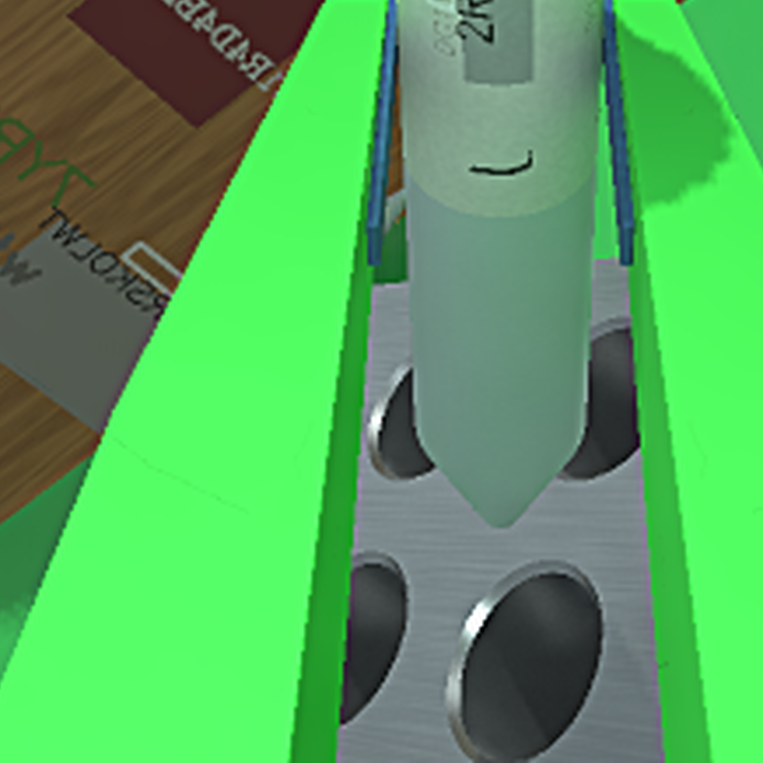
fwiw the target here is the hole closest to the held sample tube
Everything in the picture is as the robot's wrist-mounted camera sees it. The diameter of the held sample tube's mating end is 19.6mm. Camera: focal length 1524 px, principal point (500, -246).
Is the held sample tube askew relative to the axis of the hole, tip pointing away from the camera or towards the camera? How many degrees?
away, 29 degrees
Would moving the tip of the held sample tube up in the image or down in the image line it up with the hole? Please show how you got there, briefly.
Tip at (500, 509), hole at (523, 659)
Gap along the axis ≈ 16.0 mm
Pushed straight in, it lands at (579, 574)
Its miss has a component of 102.6 px up in the image
Scale that way ≈ 8.96 px/mm
Offset = 102.6 / 8.96 = 11.5 mm
Answer: down
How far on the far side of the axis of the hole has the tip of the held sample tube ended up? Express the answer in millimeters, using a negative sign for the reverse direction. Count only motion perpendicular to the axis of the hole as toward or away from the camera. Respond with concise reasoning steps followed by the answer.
Tip at (500, 509), hole at (523, 659)
Gap along the axis ≈ 16.0 mm
Pushed straight in, it lands at (579, 574)
Its miss has a component of 5.1 px towards the camera
Scale that way ≈ 5.97 px/mm
Offset = 5.1 / 5.97 = 0.9 mm
Answer: -0.9
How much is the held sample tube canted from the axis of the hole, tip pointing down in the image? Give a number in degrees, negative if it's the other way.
26
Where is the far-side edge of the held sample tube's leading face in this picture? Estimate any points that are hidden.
(488, 494)
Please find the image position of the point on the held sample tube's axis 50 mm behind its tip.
(500, 205)
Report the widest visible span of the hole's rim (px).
200 px
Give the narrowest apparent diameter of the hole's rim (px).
127 px
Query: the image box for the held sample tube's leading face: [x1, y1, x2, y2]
[480, 490, 520, 528]
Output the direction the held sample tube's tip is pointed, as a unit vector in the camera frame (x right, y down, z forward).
[0.00, 0.87, 0.49]
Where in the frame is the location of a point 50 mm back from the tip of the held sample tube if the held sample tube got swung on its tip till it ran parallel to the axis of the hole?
(213, 273)
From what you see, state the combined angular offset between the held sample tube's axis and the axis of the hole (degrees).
38 degrees
